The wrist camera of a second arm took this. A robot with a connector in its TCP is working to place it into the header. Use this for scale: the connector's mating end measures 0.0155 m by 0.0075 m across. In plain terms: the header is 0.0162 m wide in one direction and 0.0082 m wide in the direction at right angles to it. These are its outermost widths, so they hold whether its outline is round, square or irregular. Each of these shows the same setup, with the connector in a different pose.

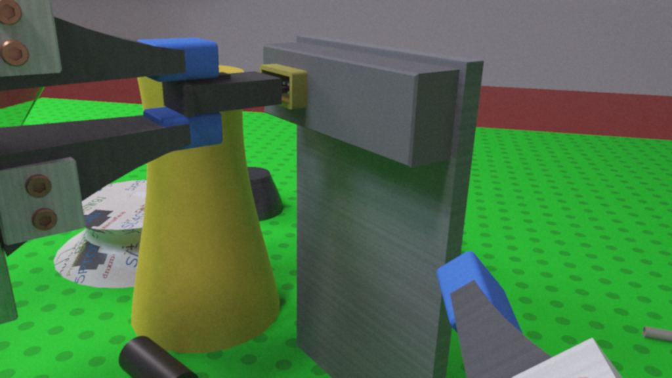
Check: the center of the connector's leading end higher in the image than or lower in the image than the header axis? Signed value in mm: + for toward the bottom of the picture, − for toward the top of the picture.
0.0

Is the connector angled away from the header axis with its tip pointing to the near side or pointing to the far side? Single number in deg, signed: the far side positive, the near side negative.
0

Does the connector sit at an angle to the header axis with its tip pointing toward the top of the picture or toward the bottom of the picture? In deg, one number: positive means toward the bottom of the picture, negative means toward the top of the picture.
0

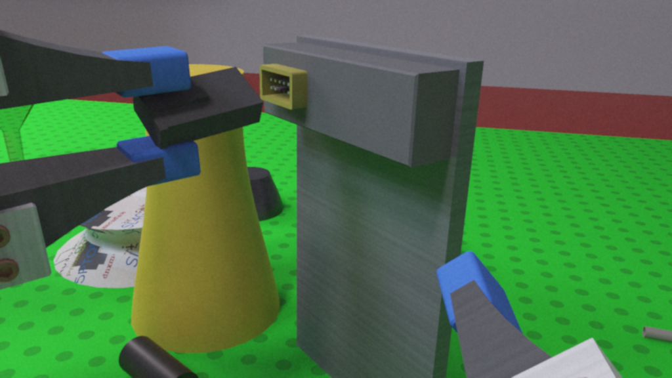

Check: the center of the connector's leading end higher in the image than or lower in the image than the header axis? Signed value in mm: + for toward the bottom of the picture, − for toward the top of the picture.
1.4

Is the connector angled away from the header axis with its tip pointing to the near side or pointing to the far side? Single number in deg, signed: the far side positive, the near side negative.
-2

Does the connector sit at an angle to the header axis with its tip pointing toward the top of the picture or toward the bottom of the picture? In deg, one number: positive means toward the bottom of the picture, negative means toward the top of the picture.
-7

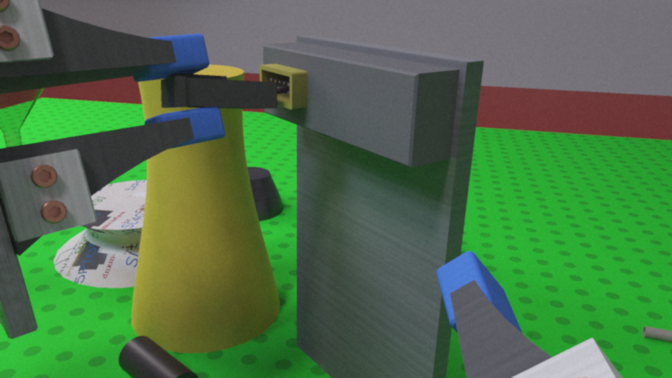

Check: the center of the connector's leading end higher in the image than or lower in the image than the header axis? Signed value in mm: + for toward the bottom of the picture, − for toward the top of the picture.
2.6

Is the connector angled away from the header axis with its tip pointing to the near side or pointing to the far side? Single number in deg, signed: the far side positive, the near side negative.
-4

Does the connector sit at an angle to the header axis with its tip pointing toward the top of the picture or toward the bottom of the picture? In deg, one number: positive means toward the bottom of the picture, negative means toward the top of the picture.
8

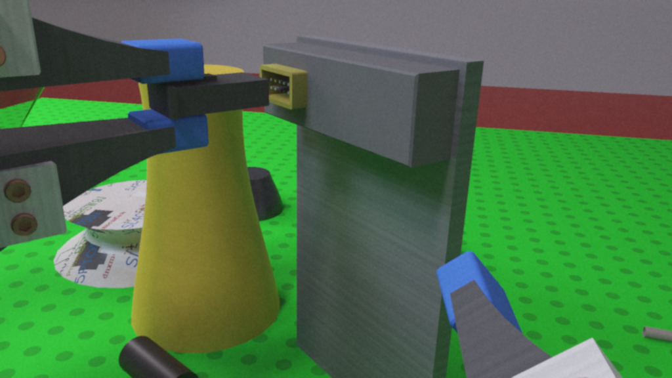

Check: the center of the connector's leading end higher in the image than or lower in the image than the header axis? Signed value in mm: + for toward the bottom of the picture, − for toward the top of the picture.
0.0

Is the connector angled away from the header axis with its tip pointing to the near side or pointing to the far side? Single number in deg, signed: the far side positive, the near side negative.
0

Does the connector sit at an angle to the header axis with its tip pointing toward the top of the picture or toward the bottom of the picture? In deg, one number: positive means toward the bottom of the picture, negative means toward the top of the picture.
0

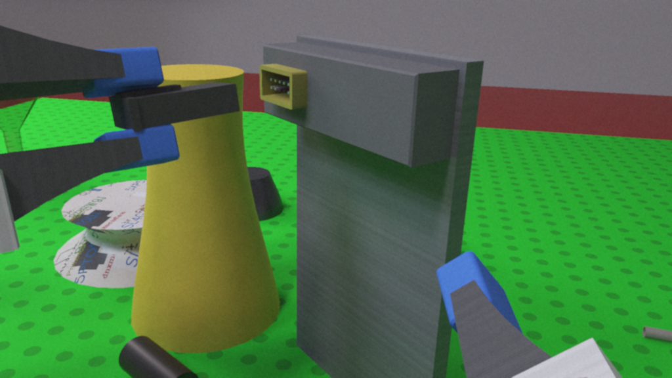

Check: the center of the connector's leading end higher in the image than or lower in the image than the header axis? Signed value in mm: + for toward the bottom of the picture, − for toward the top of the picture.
1.4

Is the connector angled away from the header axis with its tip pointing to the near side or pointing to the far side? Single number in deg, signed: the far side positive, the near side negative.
0

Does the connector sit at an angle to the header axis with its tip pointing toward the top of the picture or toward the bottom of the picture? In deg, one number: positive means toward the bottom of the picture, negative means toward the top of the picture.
-3

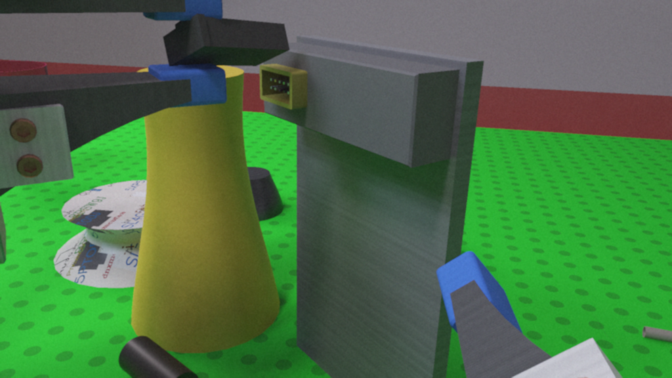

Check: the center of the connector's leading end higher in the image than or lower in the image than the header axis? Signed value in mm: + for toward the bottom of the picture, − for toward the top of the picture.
-11.9

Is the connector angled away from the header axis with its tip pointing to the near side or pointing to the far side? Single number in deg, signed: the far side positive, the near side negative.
11

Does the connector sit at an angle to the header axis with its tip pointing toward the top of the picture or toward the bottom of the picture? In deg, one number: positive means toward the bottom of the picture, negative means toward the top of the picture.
4

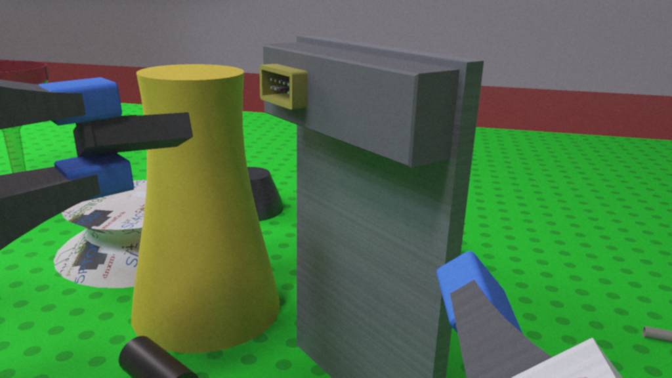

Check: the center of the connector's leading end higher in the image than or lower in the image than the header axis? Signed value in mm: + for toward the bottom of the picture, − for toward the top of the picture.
9.7

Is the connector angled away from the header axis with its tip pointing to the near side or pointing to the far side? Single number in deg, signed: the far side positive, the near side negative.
-2

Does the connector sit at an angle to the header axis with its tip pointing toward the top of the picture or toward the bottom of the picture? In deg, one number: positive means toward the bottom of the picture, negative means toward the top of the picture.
3

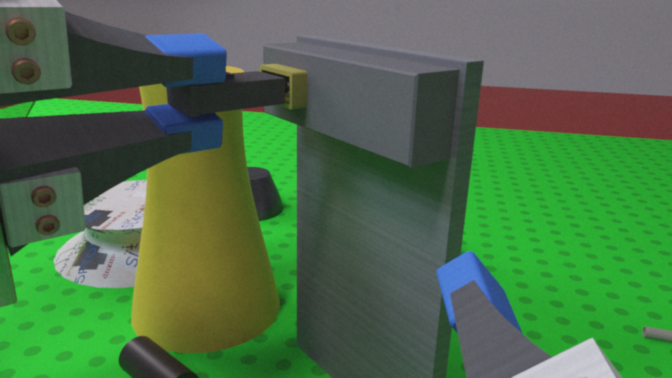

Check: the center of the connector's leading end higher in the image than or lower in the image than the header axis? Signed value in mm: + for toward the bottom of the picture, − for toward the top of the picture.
0.0

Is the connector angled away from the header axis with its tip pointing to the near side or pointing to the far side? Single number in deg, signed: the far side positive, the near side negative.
0

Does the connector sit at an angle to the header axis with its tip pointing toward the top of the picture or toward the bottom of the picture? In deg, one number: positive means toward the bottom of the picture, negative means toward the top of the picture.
0
